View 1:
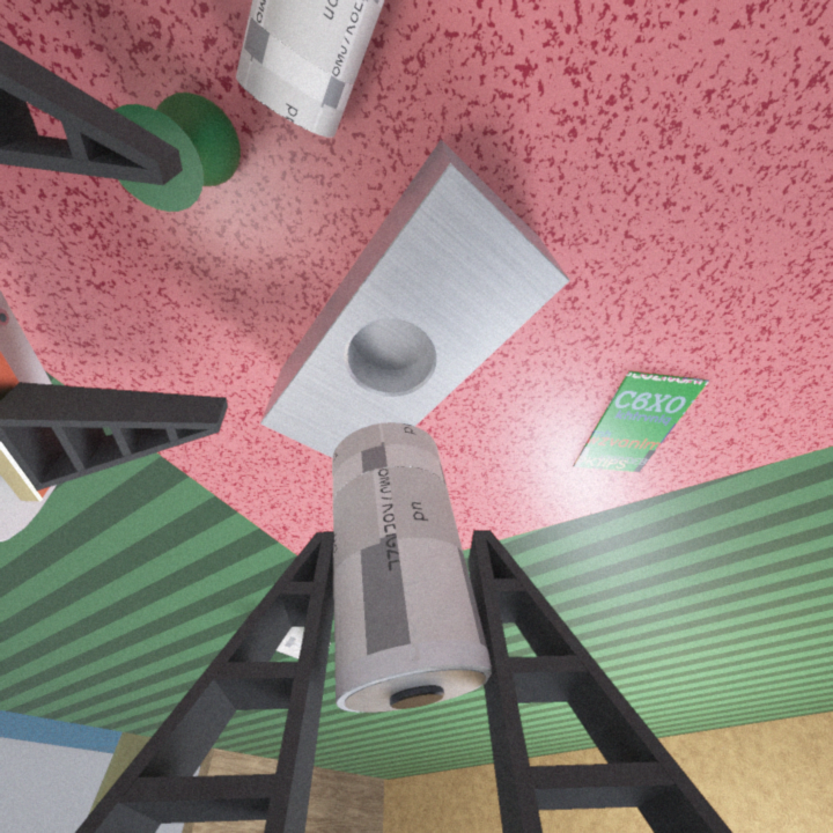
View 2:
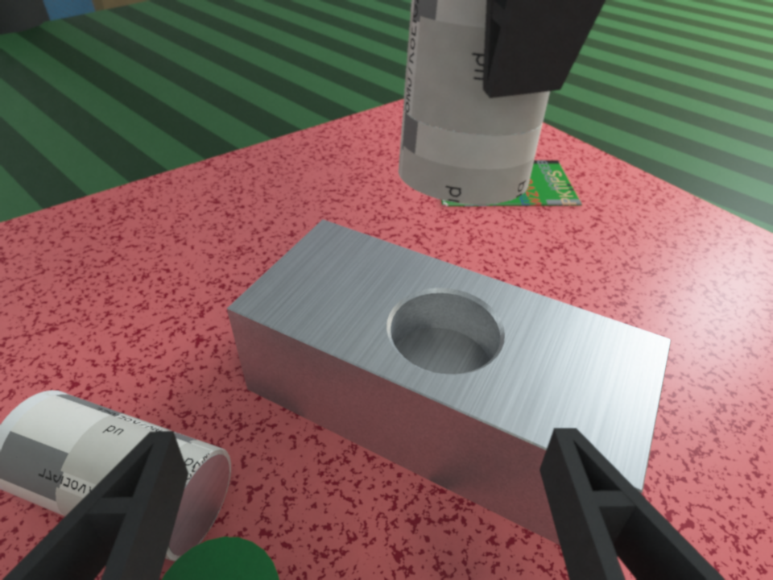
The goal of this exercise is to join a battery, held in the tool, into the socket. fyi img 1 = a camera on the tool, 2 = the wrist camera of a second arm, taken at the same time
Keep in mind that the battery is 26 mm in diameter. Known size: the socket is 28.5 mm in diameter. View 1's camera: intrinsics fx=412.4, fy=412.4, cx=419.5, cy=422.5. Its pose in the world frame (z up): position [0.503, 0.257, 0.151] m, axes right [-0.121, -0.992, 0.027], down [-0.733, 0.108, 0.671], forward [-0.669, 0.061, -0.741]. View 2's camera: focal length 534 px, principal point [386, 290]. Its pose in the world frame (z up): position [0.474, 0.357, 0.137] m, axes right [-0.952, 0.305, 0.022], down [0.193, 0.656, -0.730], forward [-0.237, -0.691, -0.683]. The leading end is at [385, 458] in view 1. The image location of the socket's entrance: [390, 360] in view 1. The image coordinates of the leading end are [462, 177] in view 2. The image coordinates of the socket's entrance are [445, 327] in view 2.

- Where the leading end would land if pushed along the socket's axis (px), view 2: [441, 328]
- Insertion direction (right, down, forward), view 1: [-0.03, -0.67, 0.74]

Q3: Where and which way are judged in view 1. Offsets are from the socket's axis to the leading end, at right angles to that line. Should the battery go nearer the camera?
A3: No

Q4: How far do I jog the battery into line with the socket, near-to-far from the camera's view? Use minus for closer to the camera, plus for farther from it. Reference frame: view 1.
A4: +1.0 mm
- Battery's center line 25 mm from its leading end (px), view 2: [482, 42]

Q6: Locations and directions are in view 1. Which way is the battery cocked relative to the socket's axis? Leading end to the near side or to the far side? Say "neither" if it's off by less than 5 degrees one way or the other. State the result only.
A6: neither

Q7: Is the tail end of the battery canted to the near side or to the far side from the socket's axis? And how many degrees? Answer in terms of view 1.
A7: Far side, 3.2 degrees
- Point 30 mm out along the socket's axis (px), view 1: [387, 421]
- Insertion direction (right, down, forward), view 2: [-0.02, 0.73, 0.68]

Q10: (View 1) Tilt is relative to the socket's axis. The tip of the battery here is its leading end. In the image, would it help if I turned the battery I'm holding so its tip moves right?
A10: Yes

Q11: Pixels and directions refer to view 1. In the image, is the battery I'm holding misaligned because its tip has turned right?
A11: No
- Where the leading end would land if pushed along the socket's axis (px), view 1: [390, 357]
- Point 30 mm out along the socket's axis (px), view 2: [458, 235]
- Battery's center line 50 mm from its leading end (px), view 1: [416, 692]

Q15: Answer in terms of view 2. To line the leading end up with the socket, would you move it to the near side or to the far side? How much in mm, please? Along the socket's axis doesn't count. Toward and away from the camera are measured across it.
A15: Far side, 0.4 mm

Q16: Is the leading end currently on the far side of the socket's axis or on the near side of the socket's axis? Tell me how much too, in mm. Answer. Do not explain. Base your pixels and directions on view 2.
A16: Near side, 0.4 mm
